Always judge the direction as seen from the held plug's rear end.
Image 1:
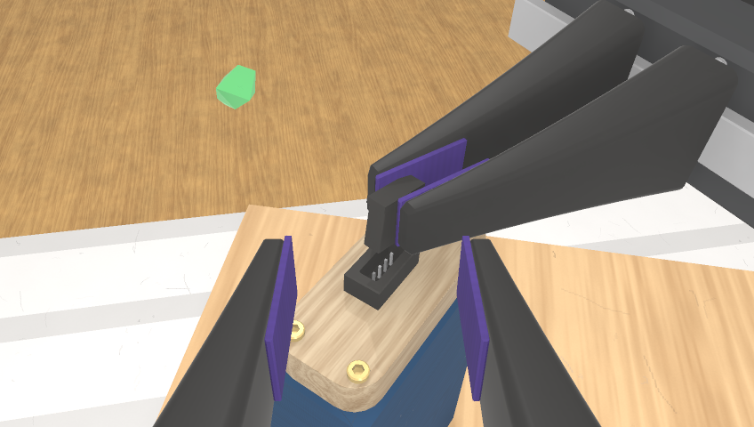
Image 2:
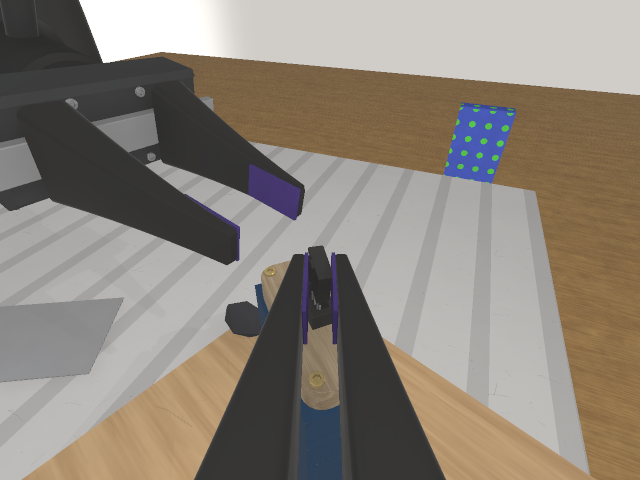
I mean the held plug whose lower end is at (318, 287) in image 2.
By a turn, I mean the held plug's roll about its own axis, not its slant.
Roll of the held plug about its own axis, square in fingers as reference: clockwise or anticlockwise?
Anticlockwise

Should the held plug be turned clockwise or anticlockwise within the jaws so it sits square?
Clockwise
